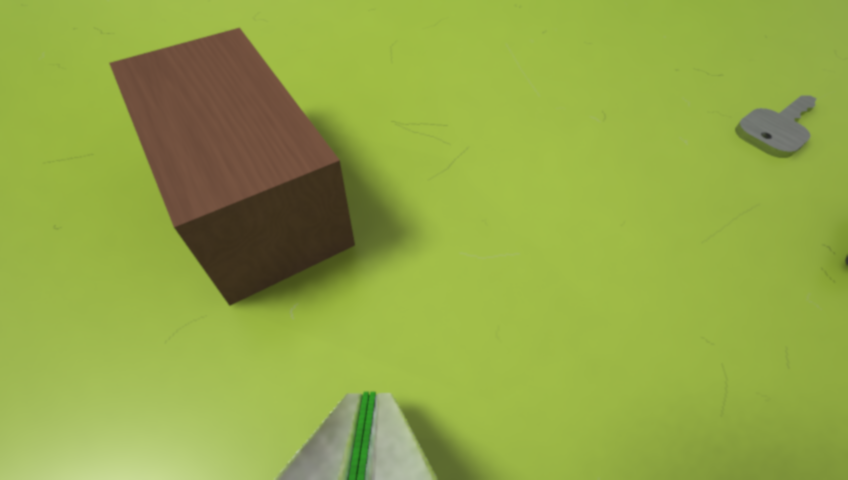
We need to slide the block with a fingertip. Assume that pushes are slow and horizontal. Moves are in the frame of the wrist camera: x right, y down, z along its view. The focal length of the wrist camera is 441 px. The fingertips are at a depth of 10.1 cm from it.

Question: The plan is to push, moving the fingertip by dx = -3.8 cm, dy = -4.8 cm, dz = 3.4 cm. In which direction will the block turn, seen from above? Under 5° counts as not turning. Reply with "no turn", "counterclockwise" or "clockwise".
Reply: no turn

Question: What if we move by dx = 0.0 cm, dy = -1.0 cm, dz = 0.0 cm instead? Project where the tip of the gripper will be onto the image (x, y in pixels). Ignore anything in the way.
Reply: [370, 359]
